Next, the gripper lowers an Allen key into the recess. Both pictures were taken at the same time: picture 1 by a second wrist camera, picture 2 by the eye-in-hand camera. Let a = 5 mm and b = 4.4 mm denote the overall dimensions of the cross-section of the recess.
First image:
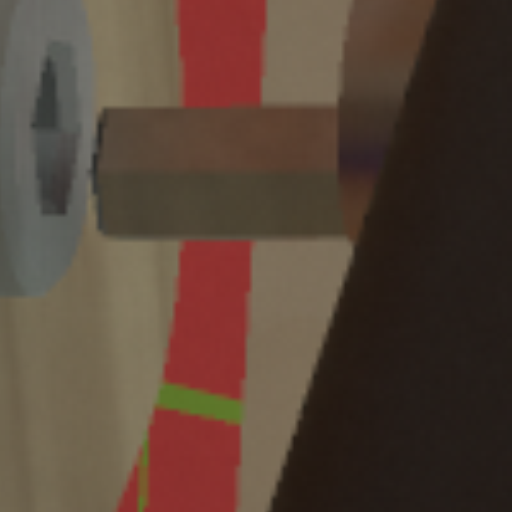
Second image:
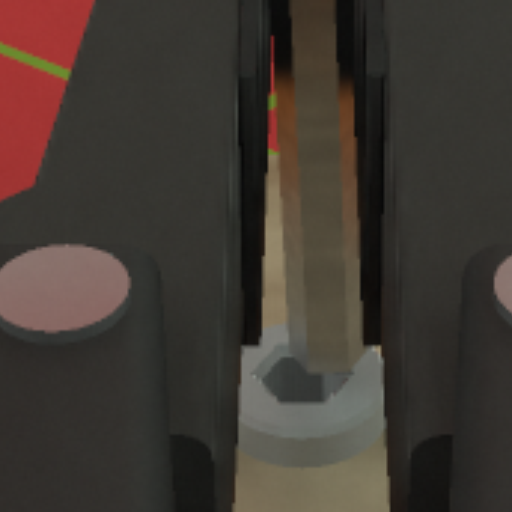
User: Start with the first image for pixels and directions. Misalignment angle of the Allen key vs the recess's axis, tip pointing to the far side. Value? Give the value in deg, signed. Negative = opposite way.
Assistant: 0.9
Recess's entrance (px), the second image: x=302, y=373
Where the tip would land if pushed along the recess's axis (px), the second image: x=328, y=372
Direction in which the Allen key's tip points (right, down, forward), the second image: [0.04, 0.89, 0.45]
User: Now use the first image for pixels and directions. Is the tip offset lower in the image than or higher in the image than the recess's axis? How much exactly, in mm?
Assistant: Lower, 1.4 mm
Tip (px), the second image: x=328, y=354
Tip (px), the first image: x=107, y=173
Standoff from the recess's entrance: 1.4 mm
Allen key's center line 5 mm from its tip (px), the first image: x=266, y=173
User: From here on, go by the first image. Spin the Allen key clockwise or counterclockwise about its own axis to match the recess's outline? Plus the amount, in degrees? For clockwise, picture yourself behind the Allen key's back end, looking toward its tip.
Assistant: 0.0°
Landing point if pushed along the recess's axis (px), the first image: x=62, y=172
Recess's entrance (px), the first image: x=57, y=128
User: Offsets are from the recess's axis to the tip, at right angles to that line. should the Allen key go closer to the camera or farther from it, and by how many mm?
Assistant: closer to the camera, 0.8 mm
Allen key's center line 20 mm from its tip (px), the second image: x=316, y=70
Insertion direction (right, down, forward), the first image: [-1.00, -0.03, -0.02]
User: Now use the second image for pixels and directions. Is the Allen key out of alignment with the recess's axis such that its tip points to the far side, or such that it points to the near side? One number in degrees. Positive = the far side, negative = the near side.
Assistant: -0.1
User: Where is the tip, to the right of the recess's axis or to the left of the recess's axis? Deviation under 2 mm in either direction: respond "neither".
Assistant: neither
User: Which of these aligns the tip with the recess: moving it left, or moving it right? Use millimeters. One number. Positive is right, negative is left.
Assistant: -1.6
